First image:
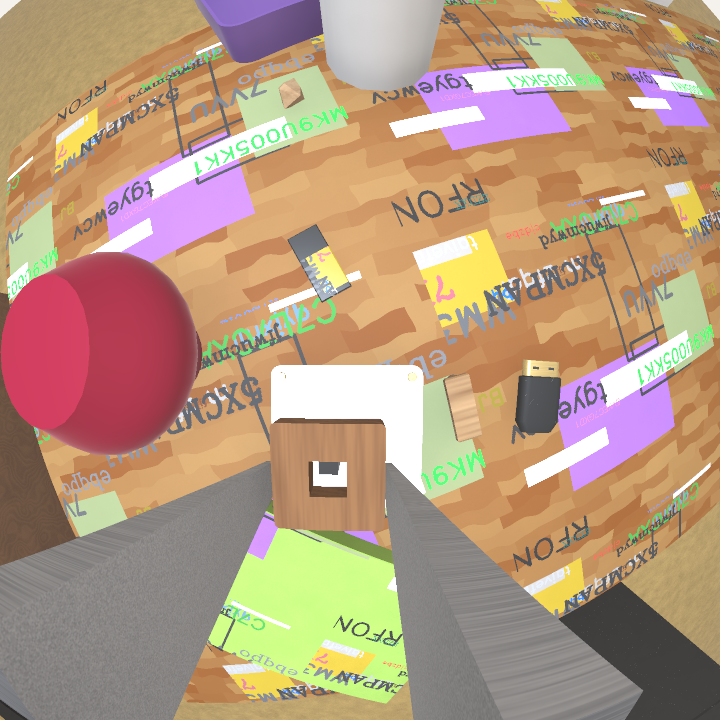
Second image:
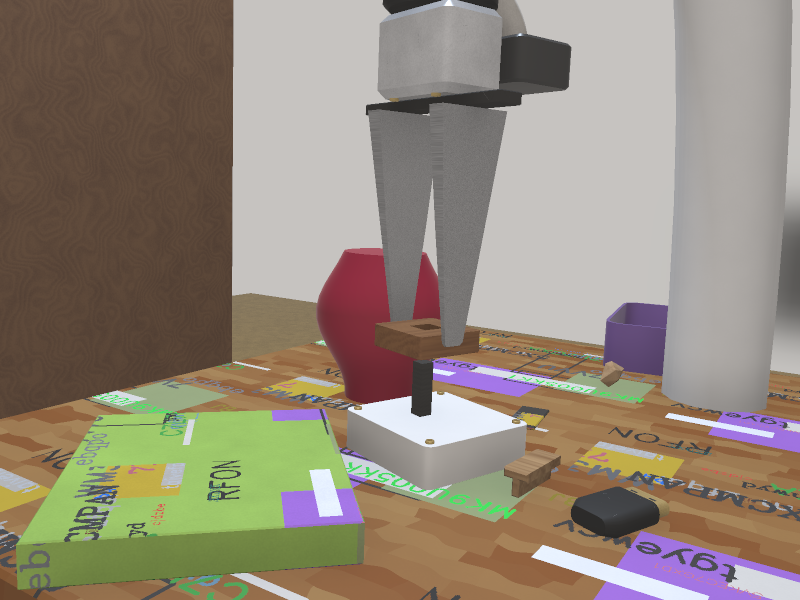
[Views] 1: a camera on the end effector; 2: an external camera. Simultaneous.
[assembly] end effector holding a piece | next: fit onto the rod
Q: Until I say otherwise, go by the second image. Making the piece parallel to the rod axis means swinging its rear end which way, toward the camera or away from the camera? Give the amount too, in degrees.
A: 0.0 deg

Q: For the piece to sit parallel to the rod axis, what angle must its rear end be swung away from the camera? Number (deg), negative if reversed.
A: 0.0

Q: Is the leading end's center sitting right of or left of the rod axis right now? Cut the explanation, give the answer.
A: right
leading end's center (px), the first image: [330, 470]
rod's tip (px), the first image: [328, 465]
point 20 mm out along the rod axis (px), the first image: [323, 481]
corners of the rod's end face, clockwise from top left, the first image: [318, 456], [337, 456], [337, 474], [318, 474]
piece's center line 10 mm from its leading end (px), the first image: [328, 478]
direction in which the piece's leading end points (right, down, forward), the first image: [0.00, 0.00, 1.00]
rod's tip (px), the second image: [423, 361]
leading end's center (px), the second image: [426, 348]
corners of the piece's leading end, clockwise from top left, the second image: [373, 344], [431, 337], [480, 352], [420, 360]
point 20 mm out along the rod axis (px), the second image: [424, 325]
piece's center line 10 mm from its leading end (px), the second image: [427, 330]
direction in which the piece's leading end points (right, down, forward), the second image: [-0.04, 0.99, 0.14]
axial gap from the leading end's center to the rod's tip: 7.5 mm
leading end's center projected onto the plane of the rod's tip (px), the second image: [425, 362]
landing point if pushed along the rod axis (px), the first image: [331, 464]
